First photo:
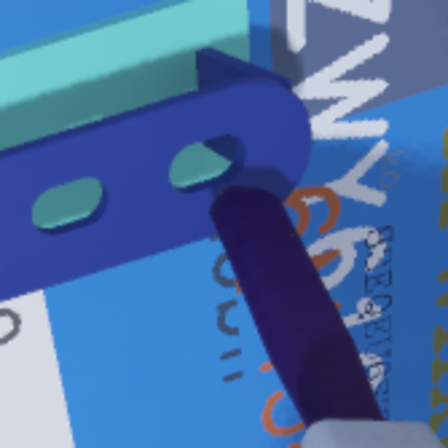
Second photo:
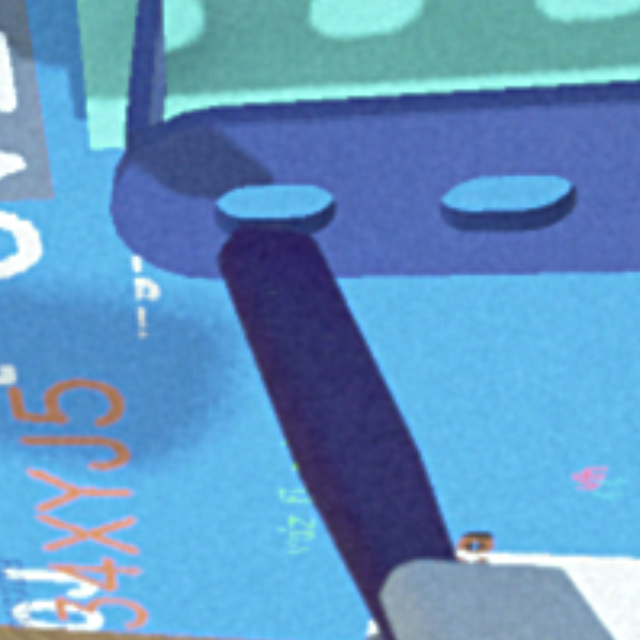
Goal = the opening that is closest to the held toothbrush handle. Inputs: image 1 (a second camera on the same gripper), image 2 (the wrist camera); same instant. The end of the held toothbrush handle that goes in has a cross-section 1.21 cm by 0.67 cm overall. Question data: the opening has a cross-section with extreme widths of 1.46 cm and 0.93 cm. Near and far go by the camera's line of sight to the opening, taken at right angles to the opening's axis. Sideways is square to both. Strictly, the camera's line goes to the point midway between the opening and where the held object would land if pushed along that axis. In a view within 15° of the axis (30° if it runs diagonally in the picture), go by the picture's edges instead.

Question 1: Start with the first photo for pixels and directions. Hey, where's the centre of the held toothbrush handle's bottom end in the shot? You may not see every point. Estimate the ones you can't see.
x=239, y=195
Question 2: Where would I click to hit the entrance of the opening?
x=207, y=164
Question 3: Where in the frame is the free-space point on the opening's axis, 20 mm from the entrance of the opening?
x=265, y=201
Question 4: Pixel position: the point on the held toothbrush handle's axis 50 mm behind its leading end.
x=333, y=399
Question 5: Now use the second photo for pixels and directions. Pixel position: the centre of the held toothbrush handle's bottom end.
x=260, y=237
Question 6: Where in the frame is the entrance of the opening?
x=273, y=212
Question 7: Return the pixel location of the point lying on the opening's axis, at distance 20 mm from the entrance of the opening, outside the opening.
x=271, y=333
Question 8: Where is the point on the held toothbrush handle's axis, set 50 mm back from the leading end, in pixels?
x=387, y=530
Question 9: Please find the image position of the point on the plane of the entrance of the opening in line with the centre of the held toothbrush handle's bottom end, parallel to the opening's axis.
x=261, y=191
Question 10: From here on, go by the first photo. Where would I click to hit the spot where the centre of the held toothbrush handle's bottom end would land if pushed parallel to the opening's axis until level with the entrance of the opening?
x=217, y=181
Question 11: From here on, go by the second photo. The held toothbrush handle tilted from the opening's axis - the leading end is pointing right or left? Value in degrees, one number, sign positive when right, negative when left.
-14
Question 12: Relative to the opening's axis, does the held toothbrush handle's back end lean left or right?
right
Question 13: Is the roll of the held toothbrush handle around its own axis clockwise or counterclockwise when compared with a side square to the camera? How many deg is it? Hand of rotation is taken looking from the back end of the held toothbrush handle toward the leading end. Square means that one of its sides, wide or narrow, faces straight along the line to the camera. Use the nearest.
clockwise, 32°
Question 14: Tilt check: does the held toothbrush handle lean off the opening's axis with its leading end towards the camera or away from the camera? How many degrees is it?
away, 11°
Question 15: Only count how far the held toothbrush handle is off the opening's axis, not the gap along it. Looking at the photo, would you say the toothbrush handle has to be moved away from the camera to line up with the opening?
Yes
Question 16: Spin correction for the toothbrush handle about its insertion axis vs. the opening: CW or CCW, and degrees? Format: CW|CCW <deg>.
CCW 14
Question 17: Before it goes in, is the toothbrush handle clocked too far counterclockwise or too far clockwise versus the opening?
clockwise
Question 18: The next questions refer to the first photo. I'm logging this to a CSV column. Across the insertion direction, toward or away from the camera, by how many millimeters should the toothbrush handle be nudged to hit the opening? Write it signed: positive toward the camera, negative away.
3.9
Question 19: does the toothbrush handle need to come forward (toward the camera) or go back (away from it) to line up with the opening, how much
forward, 3.9 mm
